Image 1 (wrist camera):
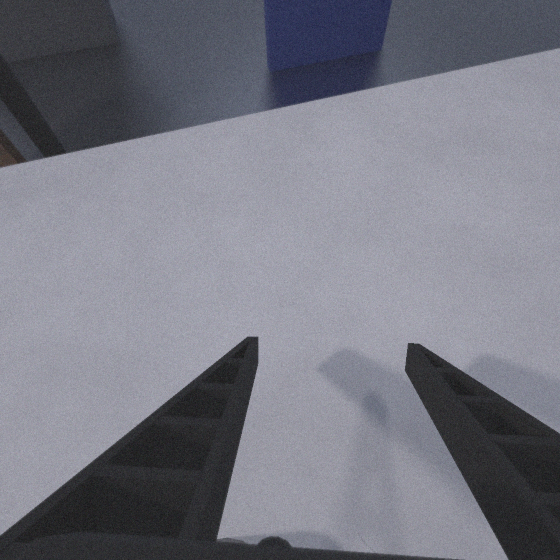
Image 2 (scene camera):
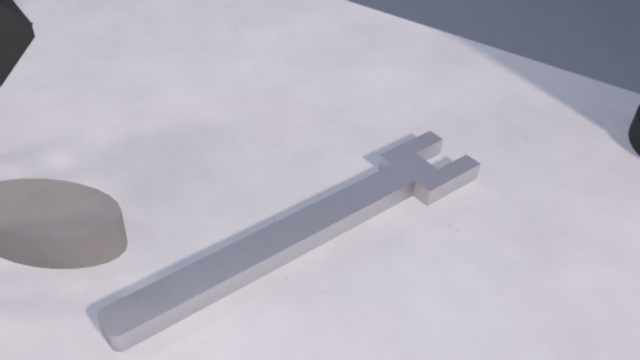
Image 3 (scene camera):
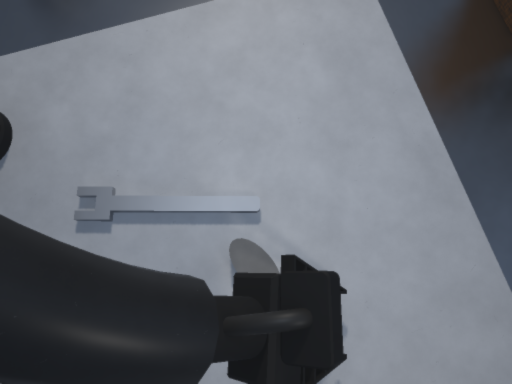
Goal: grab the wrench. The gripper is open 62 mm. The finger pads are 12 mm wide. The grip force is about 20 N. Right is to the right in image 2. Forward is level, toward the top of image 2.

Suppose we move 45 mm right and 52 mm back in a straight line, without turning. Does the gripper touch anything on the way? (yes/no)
no
